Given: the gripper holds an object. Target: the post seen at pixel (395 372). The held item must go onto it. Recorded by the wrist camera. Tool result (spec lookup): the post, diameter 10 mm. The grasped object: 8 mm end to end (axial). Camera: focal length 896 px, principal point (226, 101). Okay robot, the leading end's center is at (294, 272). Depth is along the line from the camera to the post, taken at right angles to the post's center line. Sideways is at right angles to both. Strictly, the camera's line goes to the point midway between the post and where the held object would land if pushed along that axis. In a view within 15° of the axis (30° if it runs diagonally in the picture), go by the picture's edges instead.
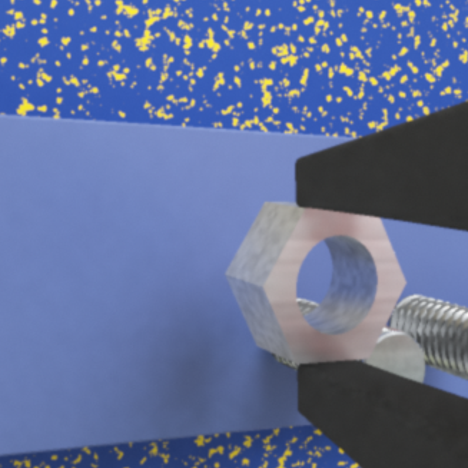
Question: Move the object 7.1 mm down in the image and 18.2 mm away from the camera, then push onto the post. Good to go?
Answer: No. Tilt the object's back end 2.1° toward the camera, pivoting on its leading end. Then make that move, and slide it straight on.

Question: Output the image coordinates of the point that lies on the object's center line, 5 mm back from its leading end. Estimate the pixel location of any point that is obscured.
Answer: (319, 279)

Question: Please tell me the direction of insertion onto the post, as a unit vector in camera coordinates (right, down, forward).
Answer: [-0.44, 0.03, 0.90]

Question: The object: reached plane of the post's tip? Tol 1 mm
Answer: Yes

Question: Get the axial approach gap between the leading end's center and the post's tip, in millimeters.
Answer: 0.5

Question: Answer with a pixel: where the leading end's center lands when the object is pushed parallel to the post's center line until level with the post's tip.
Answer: (292, 271)

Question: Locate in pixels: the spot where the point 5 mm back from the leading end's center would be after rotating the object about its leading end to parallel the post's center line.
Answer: (318, 278)
